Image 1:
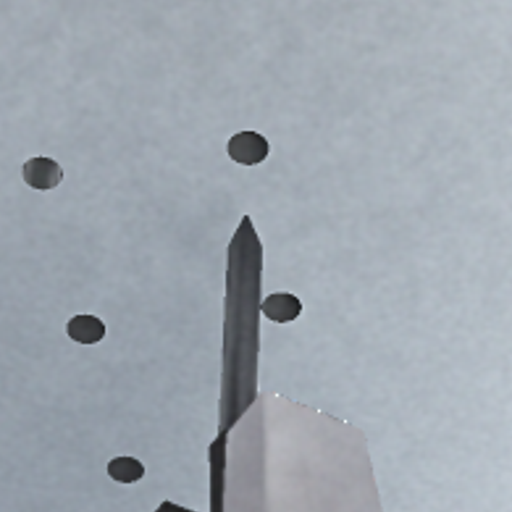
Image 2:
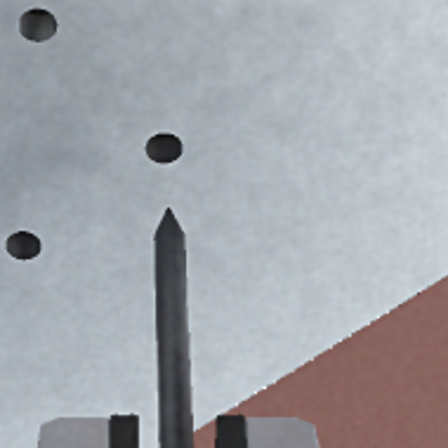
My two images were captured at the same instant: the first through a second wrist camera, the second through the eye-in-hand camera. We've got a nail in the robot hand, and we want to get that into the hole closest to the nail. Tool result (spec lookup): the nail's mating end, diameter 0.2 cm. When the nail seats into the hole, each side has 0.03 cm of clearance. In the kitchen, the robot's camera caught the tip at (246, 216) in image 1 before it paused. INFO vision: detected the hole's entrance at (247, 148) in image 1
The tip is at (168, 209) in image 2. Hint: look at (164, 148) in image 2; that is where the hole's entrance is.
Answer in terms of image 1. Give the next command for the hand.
It's lined up and straight, so slide it straight in.
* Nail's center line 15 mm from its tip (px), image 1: (239, 388)
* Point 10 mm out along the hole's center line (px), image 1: (243, 250)
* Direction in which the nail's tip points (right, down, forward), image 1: [0.05, -0.63, 0.77]
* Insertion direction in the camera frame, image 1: [0.05, -0.63, 0.77]
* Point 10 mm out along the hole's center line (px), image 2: (167, 237)
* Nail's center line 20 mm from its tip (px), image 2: (175, 414)
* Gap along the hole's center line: 7 mm
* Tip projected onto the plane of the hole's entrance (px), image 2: (166, 148)
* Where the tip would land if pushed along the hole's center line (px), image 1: (249, 146)
